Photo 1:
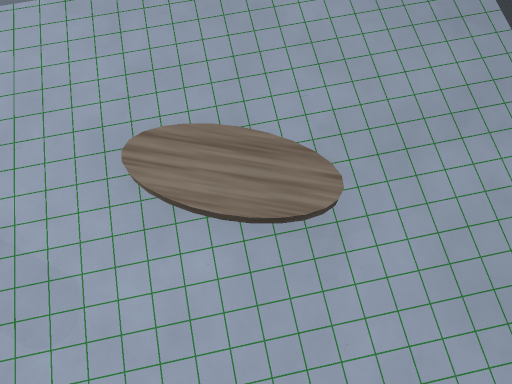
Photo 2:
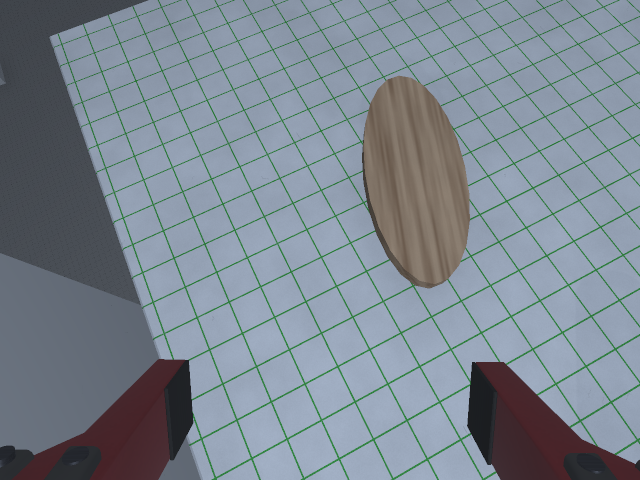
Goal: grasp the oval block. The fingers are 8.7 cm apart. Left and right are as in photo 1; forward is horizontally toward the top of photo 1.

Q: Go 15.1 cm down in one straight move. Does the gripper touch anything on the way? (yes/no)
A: yes
